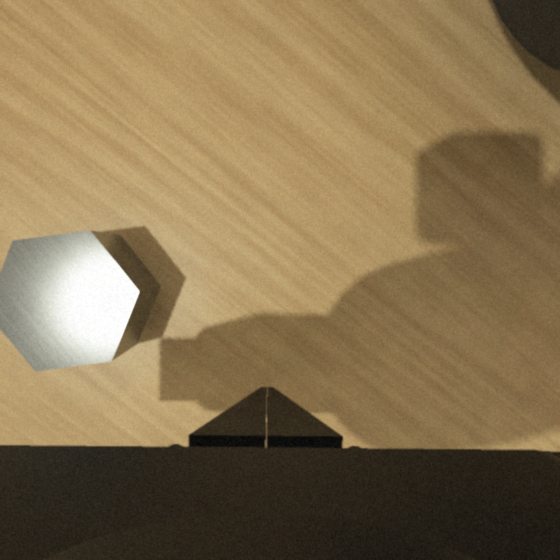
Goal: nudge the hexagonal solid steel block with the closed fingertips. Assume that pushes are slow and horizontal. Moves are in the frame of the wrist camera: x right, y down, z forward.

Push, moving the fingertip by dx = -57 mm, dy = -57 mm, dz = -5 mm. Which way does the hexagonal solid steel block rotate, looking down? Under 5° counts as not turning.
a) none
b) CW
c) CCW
c
